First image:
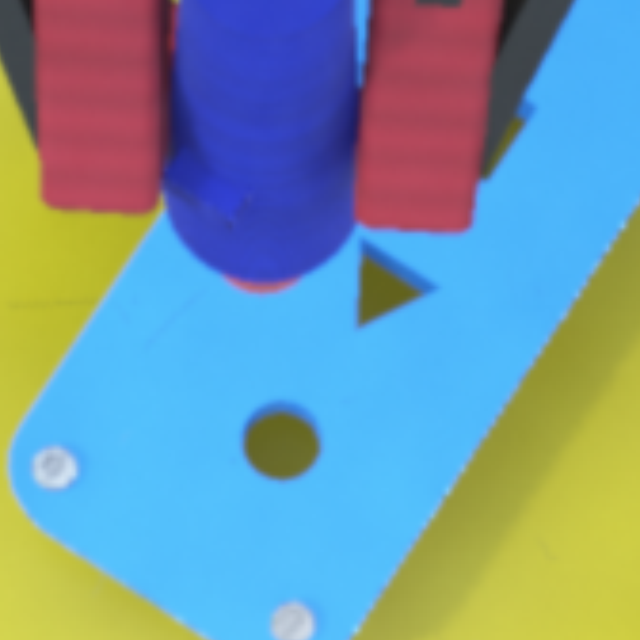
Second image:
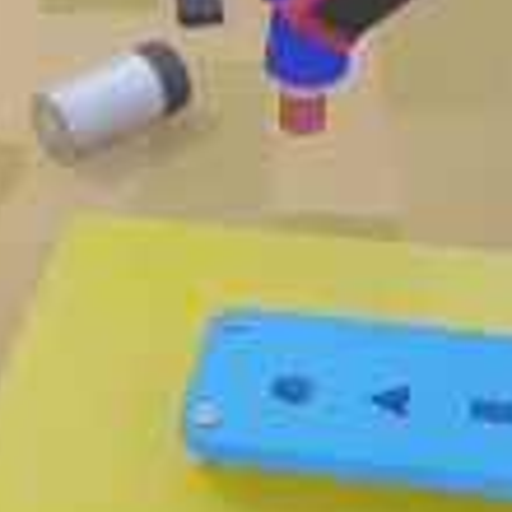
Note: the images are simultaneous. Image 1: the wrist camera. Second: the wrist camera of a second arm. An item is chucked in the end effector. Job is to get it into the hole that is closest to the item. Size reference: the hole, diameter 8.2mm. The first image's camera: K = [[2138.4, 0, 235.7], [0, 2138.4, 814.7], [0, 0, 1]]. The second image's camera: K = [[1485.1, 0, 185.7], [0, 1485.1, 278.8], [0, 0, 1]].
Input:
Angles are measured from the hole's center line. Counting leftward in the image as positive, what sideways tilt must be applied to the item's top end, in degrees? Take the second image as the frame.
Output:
3°

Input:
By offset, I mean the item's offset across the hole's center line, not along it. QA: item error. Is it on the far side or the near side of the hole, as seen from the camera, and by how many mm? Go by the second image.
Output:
Far side, 2 mm

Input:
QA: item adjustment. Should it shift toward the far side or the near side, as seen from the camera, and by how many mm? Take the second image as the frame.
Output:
Near side, 2 mm
